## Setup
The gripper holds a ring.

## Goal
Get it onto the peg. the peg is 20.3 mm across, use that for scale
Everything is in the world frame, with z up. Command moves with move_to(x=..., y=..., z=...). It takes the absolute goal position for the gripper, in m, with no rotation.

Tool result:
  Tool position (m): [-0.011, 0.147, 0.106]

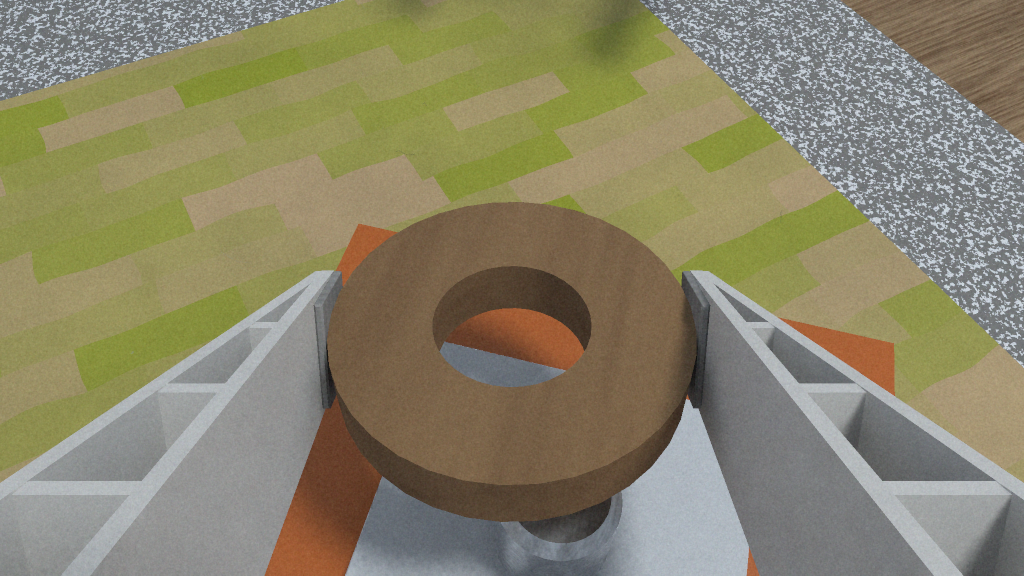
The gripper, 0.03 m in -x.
move_to(x=-0.041, y=0.147, z=0.106)
